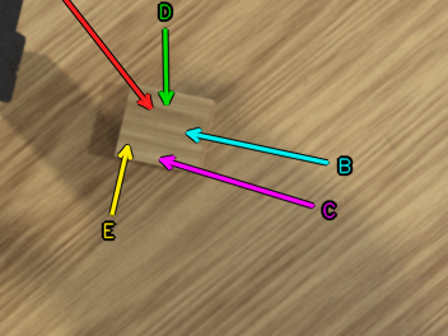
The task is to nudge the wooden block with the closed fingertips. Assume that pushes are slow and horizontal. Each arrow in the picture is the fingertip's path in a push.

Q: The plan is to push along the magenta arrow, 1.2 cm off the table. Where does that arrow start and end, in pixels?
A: From [312, 205] to [161, 159]

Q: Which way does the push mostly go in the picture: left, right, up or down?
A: left

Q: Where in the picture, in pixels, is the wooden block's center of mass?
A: [166, 129]

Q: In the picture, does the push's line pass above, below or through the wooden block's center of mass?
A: Below it

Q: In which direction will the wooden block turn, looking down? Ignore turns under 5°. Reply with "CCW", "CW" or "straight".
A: CW
